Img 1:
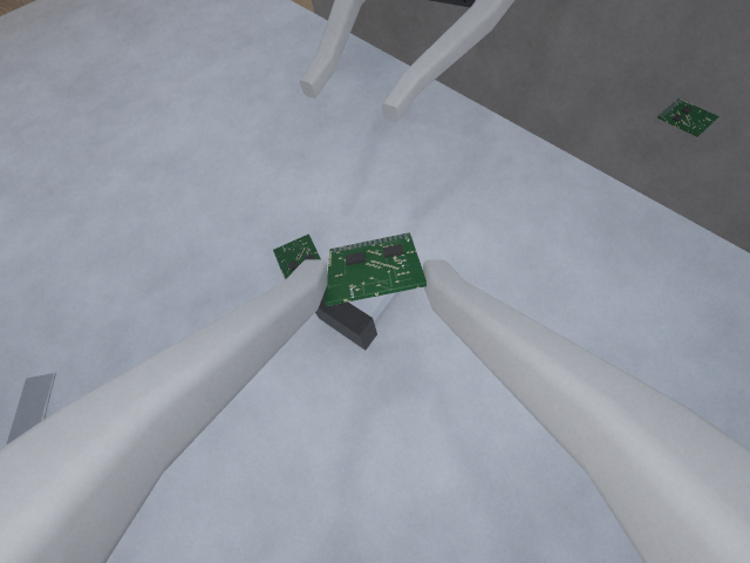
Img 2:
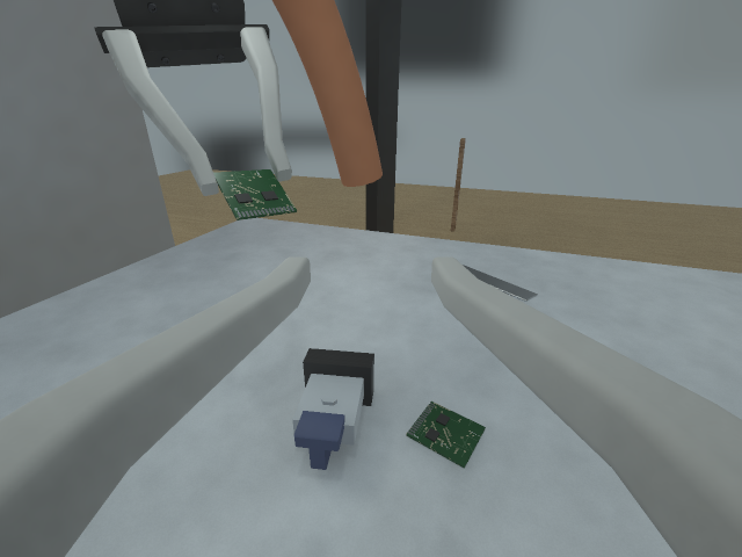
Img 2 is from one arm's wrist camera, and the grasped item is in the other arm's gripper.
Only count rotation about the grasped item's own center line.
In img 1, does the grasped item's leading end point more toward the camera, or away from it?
Away

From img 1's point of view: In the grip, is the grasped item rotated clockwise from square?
No
